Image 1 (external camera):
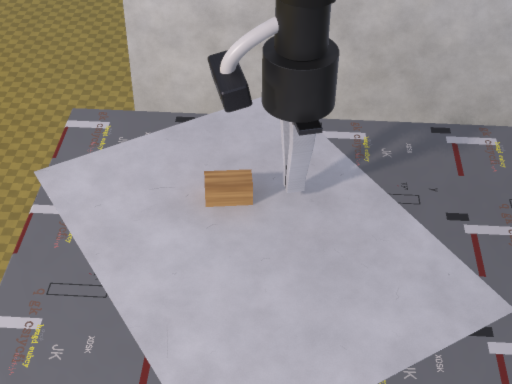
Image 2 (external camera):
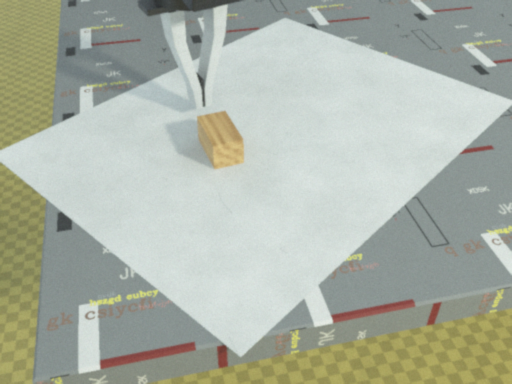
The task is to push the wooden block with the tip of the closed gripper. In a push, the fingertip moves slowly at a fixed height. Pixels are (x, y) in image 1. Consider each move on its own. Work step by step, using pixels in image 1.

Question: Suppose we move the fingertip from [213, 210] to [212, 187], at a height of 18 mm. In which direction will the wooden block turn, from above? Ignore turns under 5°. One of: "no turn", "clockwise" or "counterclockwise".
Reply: Center of mass: [228, 188]
Looking along the push, its line passes 17 mm left of the center of mass.
Pushing on the left turns it clockwise.
Answer: clockwise

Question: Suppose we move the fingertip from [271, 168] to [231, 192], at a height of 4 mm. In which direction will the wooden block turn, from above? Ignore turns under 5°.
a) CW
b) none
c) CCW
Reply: Center of mass: [228, 188]
The line of the push goes through the center of mass.
The fingertip meets that side 50° from head-on, so it slides along it, and the force ends up left of the center of mass.
That turns it clockwise.
Answer: a

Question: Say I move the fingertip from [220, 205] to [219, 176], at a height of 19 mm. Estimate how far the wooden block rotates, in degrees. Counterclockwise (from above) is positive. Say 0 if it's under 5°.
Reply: Center of mass: [228, 188]
Looking along the push, its line passes 9 mm left of the center of mass.
Pushing on the left turns it clockwise.
Answer: -31
